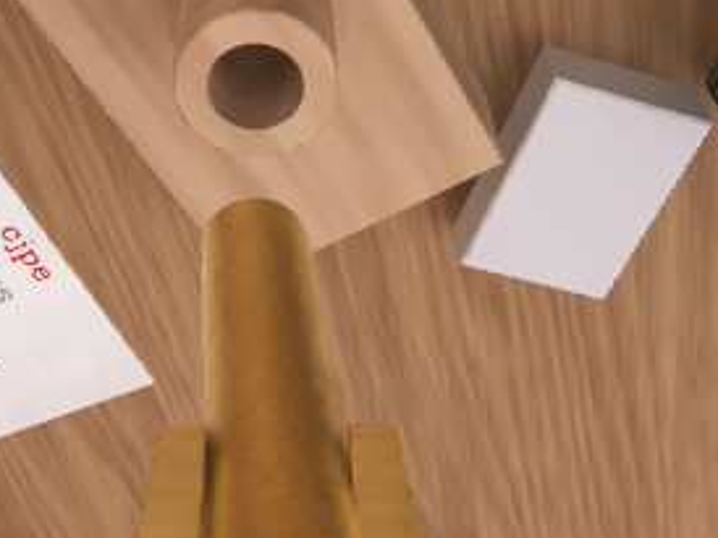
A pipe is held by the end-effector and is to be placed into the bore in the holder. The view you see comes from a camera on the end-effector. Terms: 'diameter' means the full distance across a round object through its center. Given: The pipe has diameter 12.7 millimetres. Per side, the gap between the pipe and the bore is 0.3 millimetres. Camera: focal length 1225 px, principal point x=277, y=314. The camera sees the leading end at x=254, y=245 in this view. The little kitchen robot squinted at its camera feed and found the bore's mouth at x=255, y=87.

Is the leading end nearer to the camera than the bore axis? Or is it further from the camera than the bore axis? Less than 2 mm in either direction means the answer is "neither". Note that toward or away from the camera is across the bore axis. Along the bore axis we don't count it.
further

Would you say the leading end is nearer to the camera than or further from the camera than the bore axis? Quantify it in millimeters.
4 mm further

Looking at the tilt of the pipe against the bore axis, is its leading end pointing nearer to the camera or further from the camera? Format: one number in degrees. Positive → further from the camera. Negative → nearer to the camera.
8

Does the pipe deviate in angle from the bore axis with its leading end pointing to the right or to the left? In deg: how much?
4° left

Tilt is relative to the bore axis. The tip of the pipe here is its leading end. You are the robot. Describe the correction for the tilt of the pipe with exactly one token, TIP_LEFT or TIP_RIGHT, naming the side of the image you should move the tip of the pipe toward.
TIP_RIGHT
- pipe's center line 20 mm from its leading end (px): x=264, y=340
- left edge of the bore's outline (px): x=206, y=86
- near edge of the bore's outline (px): x=256, y=43
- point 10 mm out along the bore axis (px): x=254, y=127
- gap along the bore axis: 29 mm
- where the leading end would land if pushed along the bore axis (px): x=257, y=115
